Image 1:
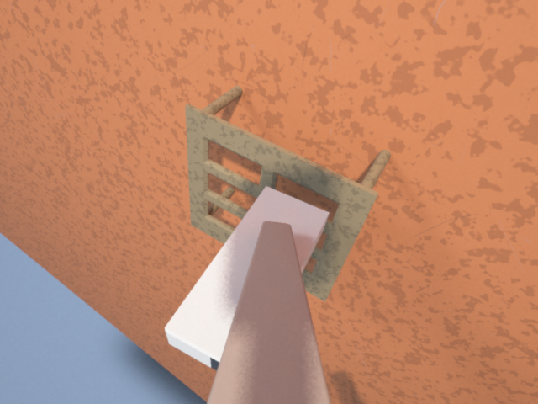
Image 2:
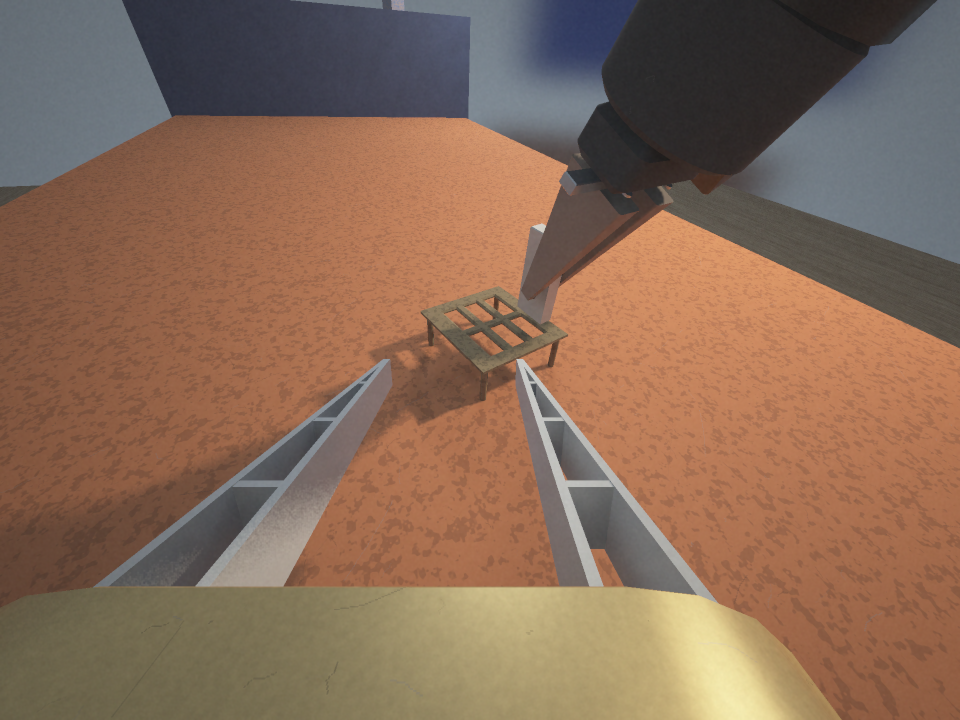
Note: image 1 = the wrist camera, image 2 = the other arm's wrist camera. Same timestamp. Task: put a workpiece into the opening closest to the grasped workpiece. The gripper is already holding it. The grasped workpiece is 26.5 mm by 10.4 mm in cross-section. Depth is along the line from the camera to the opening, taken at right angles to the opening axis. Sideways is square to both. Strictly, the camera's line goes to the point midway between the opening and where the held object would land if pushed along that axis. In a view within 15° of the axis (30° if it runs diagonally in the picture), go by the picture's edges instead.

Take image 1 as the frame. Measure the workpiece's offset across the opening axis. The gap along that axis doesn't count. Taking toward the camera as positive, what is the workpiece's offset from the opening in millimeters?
4.5 mm

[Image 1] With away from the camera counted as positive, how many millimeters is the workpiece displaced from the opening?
-4.5 mm

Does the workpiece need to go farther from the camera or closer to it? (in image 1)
Farther from the camera, by 4.5 mm.

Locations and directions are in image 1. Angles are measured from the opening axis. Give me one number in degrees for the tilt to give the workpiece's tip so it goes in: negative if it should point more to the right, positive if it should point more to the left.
-5°

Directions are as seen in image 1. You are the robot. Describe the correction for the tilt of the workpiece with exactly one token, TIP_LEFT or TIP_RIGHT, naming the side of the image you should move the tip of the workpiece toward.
TIP_RIGHT

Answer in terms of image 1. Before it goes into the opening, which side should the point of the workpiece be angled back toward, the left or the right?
It should be angled back toward the right.
